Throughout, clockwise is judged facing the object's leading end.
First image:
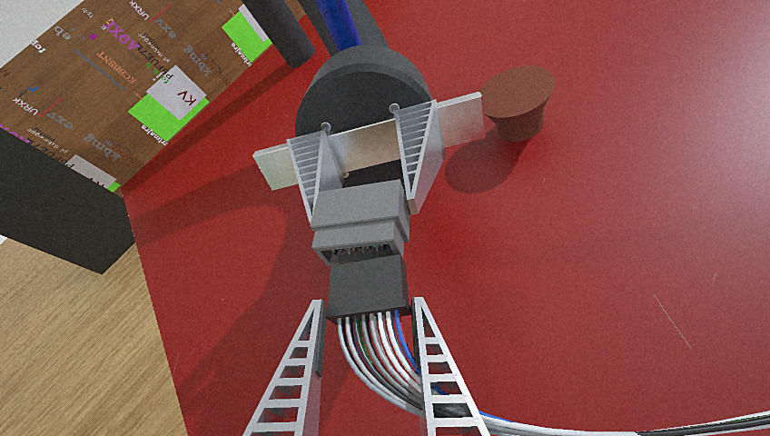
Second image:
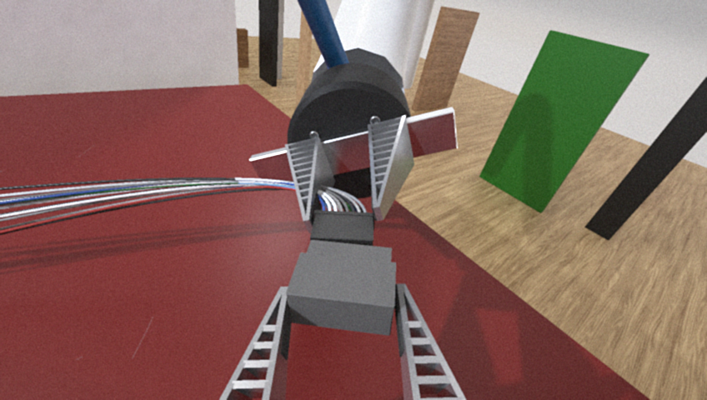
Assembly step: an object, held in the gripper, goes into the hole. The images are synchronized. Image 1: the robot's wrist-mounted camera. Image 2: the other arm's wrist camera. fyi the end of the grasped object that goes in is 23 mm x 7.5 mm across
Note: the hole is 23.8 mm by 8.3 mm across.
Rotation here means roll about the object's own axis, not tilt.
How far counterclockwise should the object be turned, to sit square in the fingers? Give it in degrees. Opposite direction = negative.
17
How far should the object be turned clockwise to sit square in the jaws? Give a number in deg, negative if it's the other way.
-17
